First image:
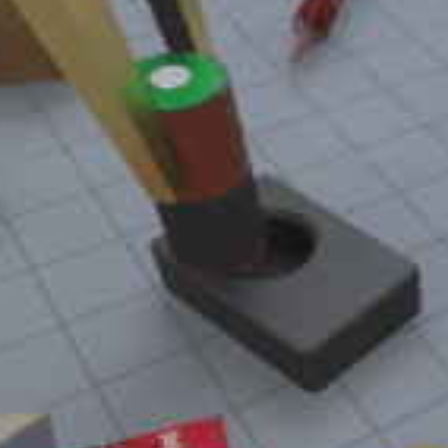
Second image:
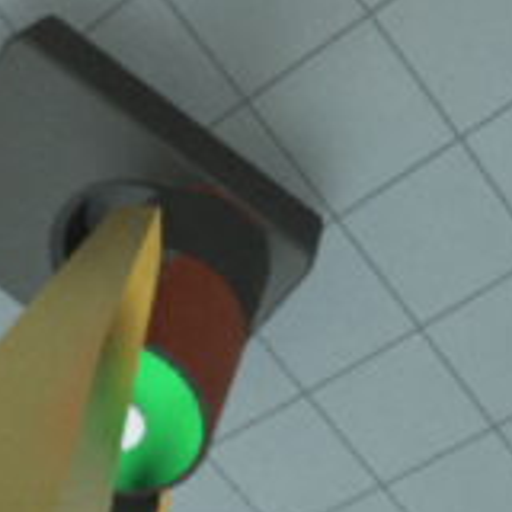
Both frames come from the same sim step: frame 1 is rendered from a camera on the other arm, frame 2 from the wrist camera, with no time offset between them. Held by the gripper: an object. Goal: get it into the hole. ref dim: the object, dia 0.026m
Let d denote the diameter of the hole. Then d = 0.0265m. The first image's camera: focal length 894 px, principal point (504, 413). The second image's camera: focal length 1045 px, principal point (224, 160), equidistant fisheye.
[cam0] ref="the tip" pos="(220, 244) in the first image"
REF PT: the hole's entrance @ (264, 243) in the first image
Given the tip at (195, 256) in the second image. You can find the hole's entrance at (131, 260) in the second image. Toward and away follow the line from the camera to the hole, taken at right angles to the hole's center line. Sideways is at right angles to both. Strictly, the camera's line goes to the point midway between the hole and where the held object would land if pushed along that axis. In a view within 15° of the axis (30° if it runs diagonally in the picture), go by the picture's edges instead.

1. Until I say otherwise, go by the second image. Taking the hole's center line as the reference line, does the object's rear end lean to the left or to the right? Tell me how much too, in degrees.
0.2° right

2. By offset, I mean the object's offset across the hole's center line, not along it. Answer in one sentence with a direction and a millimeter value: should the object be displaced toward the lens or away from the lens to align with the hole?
It should be displaced 7.2 mm away from the lens.

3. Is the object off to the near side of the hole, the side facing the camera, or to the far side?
near
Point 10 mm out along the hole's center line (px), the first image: (257, 214)
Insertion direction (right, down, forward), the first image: [-0.03, 0.61, 0.79]
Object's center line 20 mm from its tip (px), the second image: (167, 310)
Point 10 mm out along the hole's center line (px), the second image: (114, 285)
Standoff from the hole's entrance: 0.2 mm
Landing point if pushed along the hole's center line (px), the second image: (195, 256)
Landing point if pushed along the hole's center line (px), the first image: (220, 245)
